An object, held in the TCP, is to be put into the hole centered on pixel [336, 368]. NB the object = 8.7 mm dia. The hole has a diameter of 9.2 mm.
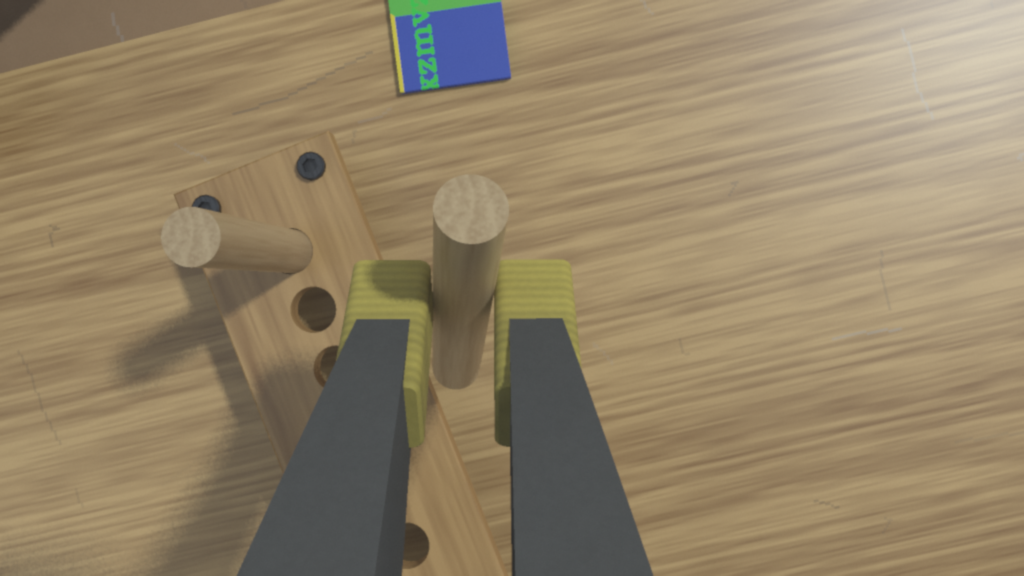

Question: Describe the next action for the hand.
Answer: Tilt the object's rear end 7 deg left and 20 deg down in the image, pivoting on its tip. Shift the object 25.1 mm left and 1.5 mm down in the image. Then push it straight in.

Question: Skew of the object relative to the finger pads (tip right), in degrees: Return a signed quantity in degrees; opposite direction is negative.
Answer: -4

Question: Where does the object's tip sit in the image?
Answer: [456, 366]

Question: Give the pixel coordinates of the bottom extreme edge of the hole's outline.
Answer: [336, 391]

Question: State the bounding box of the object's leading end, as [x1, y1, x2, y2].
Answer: [432, 343, 479, 389]

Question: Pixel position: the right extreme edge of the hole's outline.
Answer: [359, 368]

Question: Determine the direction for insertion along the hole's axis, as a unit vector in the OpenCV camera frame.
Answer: [0.05, 0.00, 1.00]

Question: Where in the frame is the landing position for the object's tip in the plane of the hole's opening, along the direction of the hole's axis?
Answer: [462, 361]

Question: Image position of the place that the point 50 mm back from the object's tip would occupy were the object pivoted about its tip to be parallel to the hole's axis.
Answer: [415, 397]
